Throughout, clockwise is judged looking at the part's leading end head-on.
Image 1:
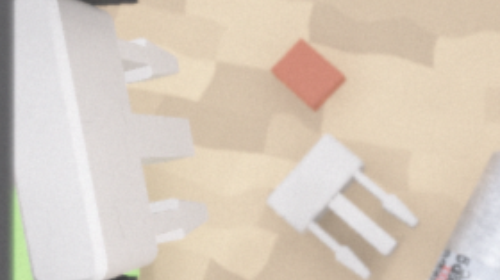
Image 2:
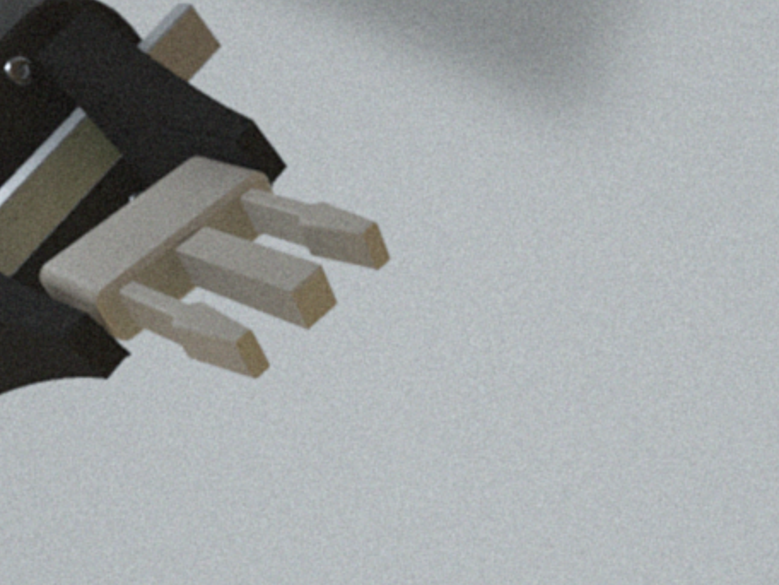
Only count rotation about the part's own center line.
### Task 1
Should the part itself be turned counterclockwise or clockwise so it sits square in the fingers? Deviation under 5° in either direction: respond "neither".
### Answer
Counterclockwise
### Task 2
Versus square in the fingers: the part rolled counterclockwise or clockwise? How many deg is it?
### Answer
Clockwise, 12°
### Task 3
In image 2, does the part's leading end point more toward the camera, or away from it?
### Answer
Toward
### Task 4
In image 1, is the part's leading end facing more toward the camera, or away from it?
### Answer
Away
